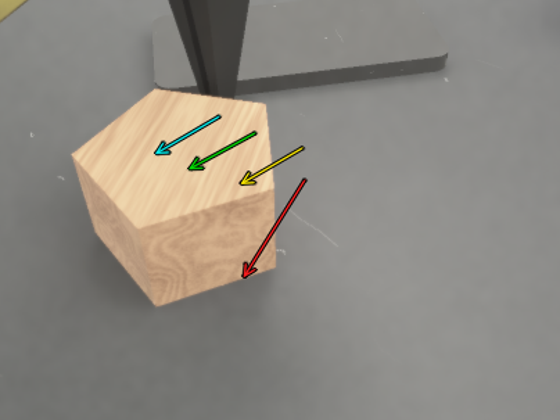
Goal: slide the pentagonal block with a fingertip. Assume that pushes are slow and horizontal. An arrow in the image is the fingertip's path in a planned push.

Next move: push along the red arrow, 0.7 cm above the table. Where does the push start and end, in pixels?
From (304, 180) to (244, 275)

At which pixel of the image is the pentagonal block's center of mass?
(187, 189)

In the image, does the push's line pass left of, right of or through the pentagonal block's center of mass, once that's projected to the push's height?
Right of it

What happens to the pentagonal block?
It slides, and turns clockwise by about 25° (seen from above).
